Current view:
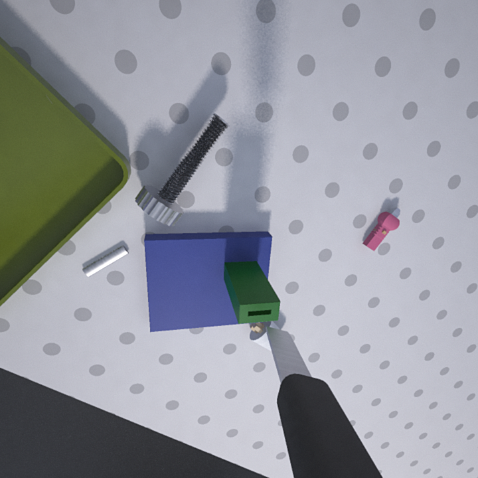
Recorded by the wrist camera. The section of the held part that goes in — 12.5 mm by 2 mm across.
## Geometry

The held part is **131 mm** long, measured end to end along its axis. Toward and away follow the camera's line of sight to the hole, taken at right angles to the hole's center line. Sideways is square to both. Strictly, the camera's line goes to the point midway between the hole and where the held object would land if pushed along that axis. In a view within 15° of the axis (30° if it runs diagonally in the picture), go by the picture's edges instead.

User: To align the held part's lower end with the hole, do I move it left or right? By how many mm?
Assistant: Left, 4.6 mm

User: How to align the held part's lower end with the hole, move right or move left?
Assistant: Left

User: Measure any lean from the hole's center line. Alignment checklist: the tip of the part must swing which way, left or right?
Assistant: left

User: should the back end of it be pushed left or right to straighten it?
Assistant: right

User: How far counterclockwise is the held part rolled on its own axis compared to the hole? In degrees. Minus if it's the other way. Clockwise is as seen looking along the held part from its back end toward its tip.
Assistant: -13

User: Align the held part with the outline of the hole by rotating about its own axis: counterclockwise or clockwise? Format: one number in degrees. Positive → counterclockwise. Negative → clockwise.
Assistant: 13

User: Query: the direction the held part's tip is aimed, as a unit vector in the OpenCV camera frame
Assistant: [0.00, -0.02, 1.00]

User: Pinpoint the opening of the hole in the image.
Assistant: (259, 312)

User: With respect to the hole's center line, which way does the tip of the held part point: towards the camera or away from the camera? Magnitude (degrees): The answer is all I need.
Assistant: Away, 24°

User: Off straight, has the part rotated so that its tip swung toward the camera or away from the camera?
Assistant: Away from the camera

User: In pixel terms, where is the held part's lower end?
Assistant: (276, 329)

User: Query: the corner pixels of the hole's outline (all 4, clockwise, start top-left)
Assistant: (248, 311), (271, 309), (270, 314), (247, 316)

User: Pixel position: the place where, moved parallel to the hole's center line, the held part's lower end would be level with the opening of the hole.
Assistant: (270, 316)

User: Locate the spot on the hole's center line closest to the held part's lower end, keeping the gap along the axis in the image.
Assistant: (265, 326)

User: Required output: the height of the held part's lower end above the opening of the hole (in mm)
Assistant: 11.8 mm

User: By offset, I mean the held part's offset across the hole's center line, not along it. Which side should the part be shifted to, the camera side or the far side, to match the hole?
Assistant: The camera side, 5.7 mm.

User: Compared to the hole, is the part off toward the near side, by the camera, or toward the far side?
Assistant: Toward the far side, 5.7 mm.
